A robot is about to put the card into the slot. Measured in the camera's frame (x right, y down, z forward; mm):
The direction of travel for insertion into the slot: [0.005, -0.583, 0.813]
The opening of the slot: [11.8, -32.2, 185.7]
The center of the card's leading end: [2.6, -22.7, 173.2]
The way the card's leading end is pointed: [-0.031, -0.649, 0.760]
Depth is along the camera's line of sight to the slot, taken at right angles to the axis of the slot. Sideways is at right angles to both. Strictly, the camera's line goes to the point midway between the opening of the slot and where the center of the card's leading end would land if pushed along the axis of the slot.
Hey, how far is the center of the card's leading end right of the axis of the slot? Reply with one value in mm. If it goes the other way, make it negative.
-9.2
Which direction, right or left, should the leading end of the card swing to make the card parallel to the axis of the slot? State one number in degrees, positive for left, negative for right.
-1.7
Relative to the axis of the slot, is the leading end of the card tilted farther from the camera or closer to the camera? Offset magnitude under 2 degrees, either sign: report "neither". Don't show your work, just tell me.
closer
